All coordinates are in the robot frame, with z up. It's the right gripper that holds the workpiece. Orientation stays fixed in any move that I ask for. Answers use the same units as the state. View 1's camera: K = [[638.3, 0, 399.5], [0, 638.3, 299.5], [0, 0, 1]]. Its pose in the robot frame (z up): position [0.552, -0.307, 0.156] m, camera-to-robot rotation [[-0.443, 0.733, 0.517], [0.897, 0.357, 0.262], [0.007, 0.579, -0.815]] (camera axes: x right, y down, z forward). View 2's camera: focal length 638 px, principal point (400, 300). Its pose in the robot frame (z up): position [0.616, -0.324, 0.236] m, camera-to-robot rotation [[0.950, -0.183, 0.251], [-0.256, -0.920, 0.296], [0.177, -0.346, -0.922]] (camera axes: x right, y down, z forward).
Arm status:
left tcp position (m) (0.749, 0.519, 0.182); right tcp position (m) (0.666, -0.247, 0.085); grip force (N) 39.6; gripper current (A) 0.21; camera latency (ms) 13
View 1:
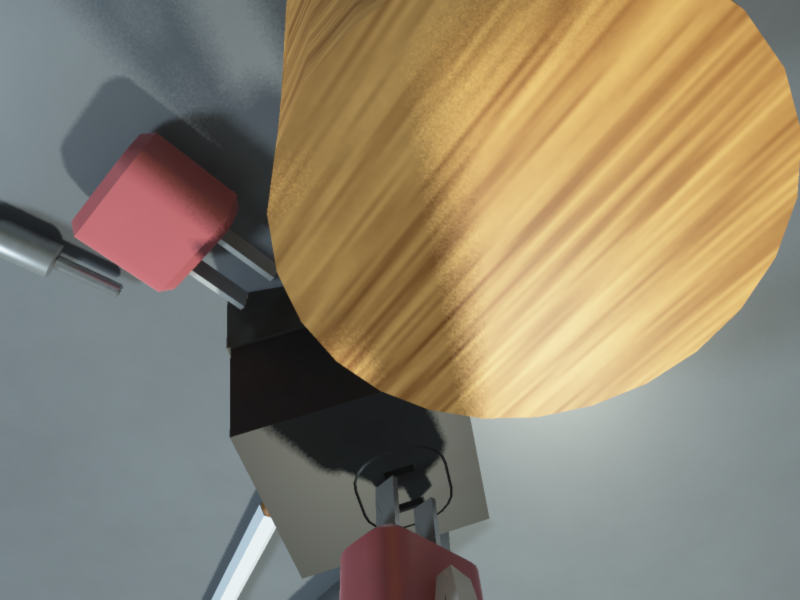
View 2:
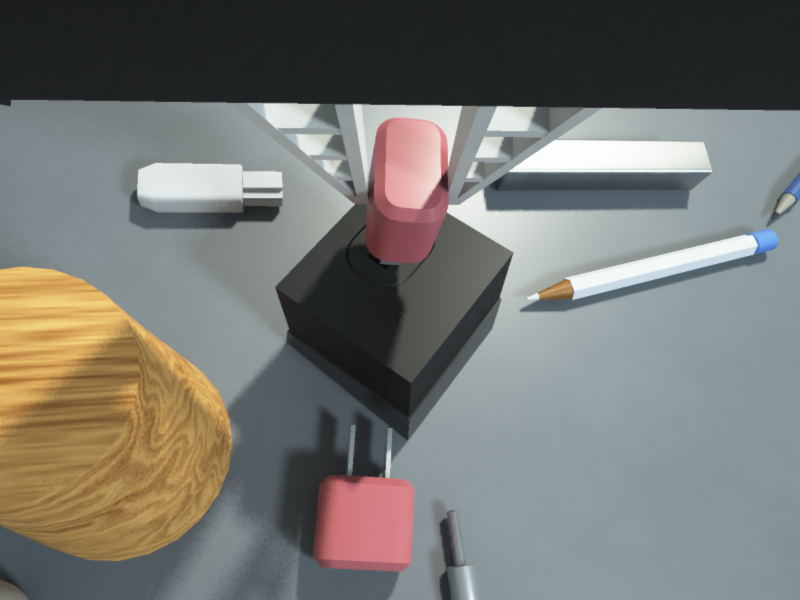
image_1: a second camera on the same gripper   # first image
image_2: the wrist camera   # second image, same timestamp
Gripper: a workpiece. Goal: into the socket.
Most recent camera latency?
13 ms
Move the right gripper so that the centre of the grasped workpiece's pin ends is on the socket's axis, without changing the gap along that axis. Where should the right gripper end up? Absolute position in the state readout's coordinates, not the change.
(0.666, -0.247, 0.085)
